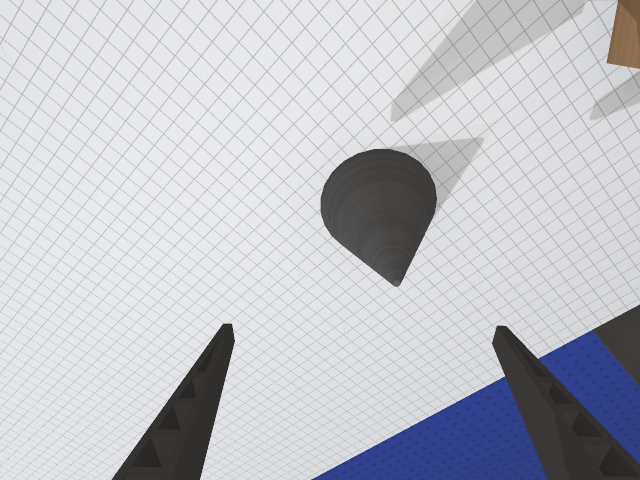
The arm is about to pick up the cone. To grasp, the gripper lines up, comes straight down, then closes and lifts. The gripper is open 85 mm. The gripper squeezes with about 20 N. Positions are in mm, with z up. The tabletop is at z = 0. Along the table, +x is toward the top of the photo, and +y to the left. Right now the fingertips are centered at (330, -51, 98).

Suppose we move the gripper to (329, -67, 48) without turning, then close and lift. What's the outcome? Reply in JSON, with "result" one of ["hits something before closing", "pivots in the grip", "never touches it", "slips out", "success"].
{"result": "success"}

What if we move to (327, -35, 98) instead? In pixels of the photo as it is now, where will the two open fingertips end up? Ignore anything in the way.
(185, 338) and (441, 341)

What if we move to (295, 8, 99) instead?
(87, 400) and (311, 403)

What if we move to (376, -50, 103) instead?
(204, 214) and (532, 214)
